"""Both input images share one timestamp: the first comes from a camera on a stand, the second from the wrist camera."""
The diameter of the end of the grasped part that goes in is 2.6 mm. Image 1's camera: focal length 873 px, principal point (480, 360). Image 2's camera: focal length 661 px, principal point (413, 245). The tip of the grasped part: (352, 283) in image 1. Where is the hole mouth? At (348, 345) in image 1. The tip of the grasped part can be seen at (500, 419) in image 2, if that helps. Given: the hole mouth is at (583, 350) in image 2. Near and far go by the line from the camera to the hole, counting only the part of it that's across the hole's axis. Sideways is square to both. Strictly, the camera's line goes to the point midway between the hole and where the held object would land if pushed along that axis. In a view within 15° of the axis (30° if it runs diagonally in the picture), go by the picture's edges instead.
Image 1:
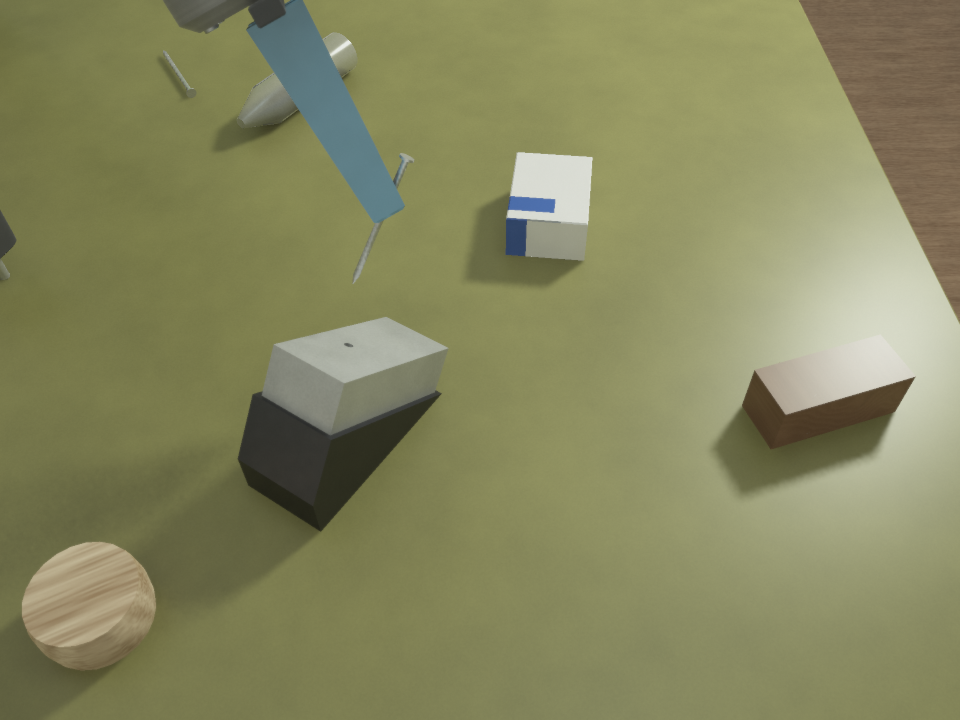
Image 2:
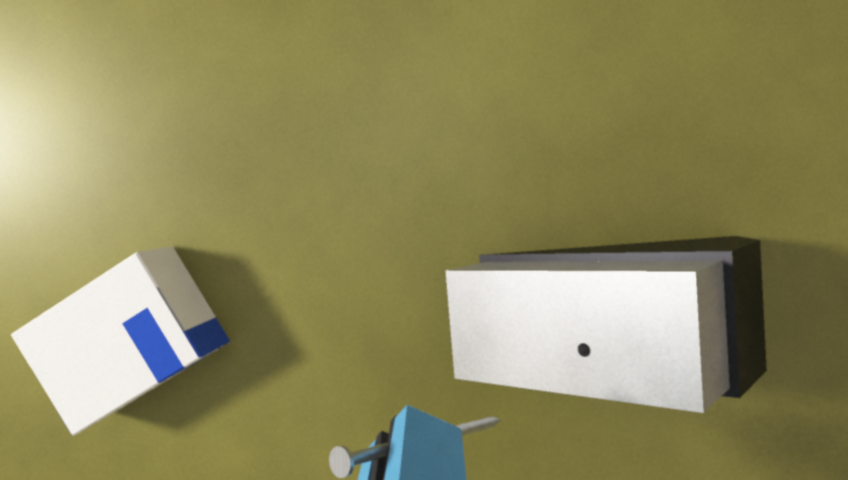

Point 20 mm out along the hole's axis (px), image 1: (361, 295)
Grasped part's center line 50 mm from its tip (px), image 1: (402, 166)
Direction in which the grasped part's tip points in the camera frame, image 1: [-0.42, 0.81, 0.40]
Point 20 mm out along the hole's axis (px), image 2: (544, 370)
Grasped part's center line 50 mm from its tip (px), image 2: (355, 458)
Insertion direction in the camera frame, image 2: [0.65, -0.11, 0.75]
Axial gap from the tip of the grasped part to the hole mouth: 16.8 mm
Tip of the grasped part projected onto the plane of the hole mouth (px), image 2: (534, 400)
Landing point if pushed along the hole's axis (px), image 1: (342, 323)
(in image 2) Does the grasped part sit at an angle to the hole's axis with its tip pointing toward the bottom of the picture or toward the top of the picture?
Down
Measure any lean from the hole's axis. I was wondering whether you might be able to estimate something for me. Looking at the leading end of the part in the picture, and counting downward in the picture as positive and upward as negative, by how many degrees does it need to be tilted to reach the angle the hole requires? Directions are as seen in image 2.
-8°
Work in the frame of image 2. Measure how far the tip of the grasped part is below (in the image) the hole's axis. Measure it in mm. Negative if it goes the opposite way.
5.4
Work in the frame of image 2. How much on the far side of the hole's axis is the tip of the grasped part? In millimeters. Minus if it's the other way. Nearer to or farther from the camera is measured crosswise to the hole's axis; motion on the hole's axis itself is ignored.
20.7
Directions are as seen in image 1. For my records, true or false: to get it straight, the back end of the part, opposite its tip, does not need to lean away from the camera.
False
